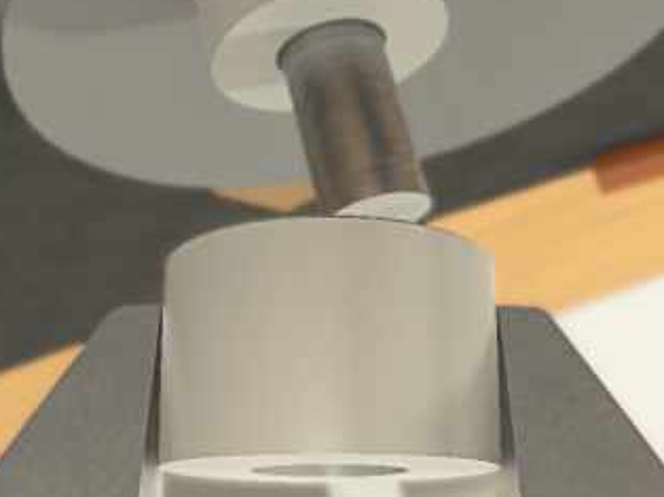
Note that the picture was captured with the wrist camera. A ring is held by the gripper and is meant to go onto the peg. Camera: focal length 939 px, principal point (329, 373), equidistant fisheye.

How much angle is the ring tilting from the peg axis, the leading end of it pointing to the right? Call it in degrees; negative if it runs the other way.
+13
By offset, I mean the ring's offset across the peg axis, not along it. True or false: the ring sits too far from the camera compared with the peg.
False
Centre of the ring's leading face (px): (329, 270)
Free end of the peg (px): (377, 216)
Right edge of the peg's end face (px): (431, 203)
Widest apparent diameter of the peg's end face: 111 px
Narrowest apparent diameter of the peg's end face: 38 px
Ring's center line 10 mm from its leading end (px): (329, 394)
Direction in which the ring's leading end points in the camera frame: [0.00, -0.98, 0.19]
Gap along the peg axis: 9.6 mm
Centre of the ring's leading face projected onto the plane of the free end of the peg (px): (302, 163)
